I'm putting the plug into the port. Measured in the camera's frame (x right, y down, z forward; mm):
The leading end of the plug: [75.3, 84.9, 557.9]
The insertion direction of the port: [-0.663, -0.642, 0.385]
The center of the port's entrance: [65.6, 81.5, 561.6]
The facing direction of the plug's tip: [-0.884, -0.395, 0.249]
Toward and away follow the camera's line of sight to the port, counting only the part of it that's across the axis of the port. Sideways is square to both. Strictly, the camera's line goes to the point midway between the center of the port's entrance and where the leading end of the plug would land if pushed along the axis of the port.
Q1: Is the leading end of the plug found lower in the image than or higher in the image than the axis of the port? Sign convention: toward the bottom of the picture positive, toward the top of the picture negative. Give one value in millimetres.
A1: -4.3

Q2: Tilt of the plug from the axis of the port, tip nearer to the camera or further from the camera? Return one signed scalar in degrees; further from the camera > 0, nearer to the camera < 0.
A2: -7

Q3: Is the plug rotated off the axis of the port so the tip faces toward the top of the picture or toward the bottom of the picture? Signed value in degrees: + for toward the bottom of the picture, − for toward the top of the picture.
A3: 19
